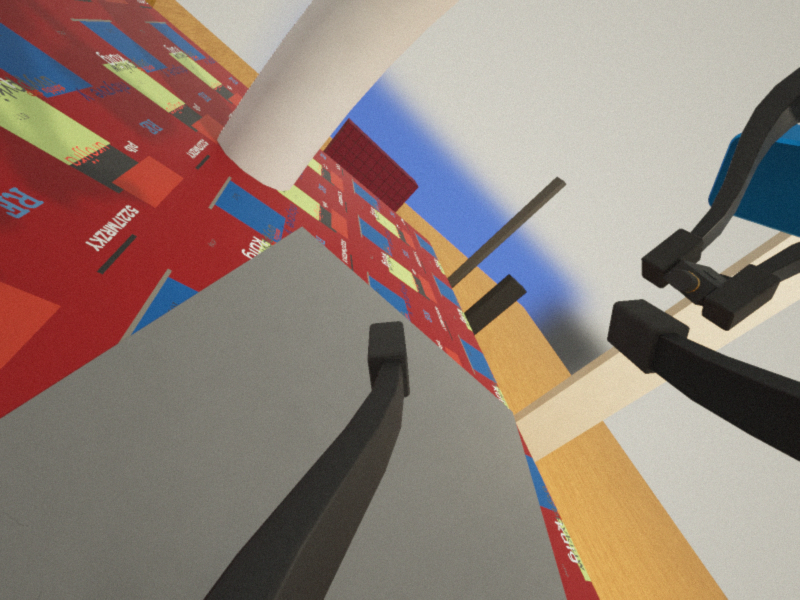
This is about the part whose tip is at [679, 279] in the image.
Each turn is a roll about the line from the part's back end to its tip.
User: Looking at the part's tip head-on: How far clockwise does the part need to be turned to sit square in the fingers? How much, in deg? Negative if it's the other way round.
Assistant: -8

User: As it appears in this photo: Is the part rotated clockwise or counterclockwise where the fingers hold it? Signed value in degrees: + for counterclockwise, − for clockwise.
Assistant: -8
